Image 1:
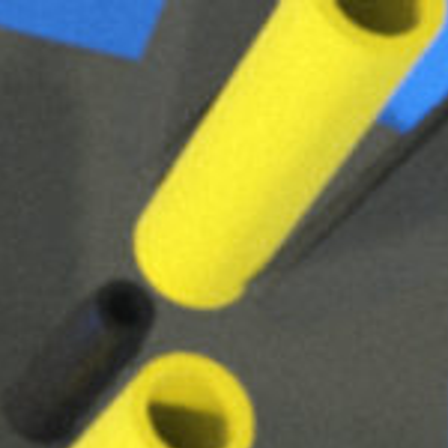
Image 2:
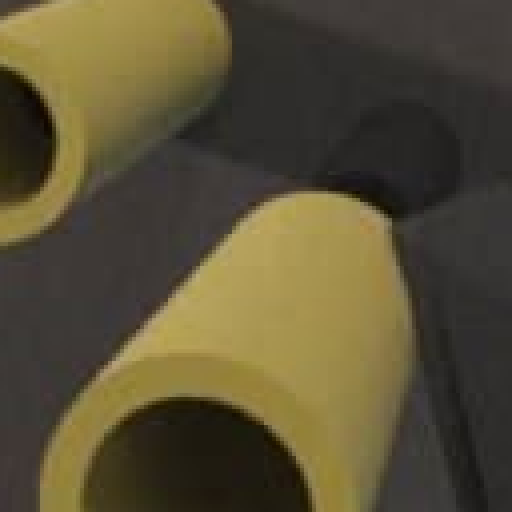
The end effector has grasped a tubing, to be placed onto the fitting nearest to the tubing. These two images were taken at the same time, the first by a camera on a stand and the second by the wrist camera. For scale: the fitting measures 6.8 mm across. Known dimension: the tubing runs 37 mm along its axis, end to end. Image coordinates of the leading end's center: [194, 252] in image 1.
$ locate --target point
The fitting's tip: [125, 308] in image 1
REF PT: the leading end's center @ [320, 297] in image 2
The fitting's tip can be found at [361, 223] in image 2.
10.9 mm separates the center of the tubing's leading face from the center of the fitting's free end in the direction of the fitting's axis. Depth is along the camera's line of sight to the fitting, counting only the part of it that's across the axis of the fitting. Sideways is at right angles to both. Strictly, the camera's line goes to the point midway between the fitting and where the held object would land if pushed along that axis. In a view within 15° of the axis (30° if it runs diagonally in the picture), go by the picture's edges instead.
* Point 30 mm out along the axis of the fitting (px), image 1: [278, 129]
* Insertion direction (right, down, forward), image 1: [-0.30, 0.30, 0.91]
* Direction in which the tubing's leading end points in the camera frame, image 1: [-0.25, 0.33, 0.91]
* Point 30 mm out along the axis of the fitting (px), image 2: [262, 374]
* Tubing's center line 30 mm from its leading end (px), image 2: [227, 460]
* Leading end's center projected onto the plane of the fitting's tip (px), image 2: [350, 249]
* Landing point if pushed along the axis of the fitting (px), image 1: [142, 311]
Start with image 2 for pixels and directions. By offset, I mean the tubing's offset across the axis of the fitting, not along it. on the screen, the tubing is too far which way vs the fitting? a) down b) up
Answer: a
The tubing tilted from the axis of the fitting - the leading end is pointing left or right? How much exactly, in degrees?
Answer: Left, 2°
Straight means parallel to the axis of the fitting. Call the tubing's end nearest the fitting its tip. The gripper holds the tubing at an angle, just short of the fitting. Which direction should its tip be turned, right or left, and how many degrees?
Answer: Right, 2 degrees
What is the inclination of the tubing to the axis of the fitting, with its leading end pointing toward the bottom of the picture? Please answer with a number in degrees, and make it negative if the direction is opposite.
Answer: 3
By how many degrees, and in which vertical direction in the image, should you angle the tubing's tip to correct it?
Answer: 3° up
